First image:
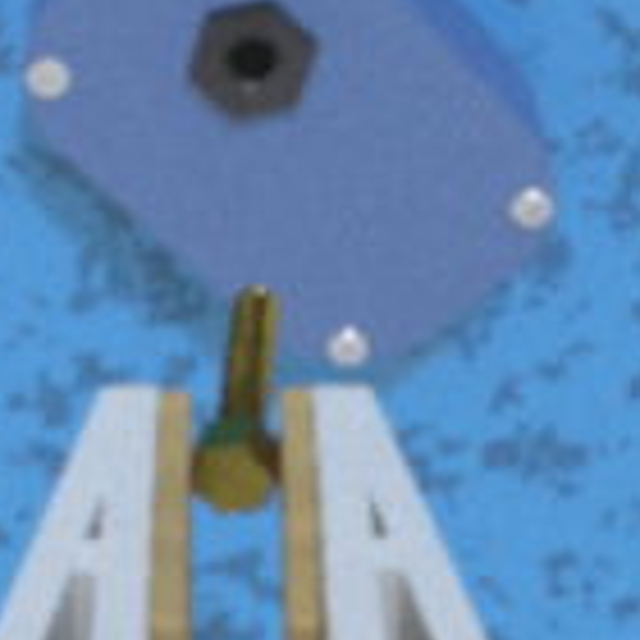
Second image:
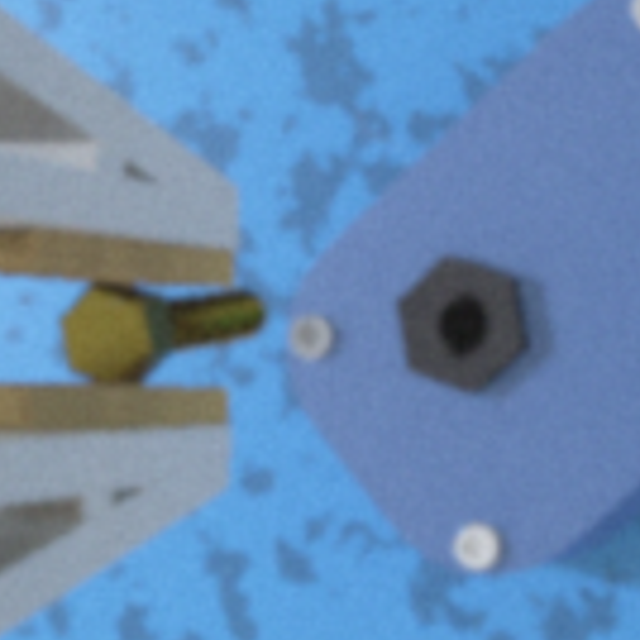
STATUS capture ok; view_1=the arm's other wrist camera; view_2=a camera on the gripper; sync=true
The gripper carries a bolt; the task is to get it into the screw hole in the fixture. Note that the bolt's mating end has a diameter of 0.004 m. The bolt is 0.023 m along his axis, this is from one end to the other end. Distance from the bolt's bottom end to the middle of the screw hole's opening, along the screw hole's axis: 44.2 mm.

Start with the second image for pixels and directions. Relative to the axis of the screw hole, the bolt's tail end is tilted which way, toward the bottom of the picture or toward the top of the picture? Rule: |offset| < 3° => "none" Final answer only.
down
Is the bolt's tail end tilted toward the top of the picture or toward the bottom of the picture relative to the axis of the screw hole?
down
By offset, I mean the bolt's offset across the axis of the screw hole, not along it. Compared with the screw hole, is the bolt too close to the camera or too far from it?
Too far
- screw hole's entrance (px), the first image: (252, 64)
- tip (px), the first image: (256, 305)
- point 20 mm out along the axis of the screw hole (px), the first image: (255, 164)
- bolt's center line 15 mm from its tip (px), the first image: (241, 418)
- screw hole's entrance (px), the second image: (458, 324)
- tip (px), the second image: (243, 314)
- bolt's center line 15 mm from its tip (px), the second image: (154, 328)
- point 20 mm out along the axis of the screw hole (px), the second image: (376, 319)
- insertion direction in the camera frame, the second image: [0.41, 0.06, 0.91]
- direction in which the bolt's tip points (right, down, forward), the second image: [0.38, -0.03, 0.92]
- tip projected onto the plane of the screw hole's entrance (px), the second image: (450, 326)
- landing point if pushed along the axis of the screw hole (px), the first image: (250, 58)
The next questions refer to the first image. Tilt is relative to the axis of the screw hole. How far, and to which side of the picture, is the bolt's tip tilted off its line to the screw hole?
5° to the right
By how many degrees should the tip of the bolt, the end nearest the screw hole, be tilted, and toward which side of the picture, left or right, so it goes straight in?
5° to the left
